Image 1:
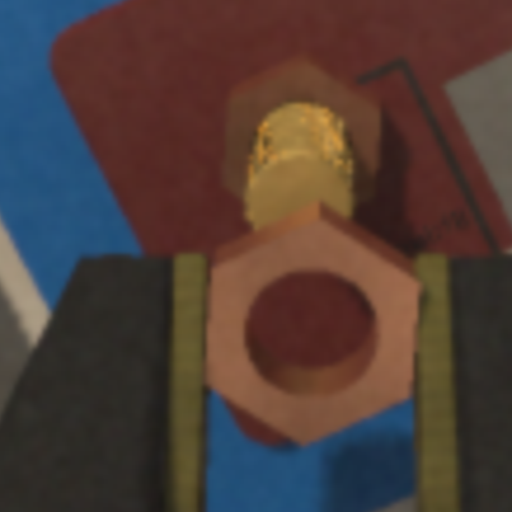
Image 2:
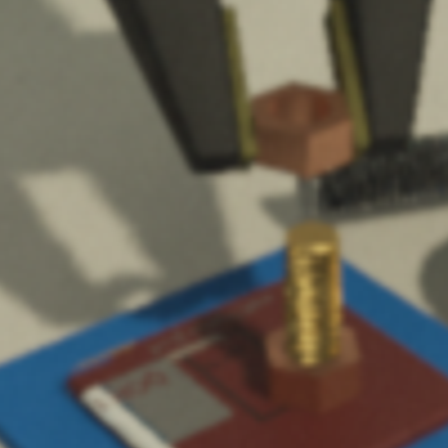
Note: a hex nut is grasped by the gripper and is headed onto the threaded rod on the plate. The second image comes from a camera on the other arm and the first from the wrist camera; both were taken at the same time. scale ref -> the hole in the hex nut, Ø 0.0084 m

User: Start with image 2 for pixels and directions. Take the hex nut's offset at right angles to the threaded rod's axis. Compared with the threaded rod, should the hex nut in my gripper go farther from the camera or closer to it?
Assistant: It should go closer to the camera.
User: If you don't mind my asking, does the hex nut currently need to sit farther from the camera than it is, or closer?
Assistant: closer
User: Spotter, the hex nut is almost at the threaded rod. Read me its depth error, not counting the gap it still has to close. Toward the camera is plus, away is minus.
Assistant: -4 mm
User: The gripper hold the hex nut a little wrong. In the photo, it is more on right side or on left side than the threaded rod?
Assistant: Left side
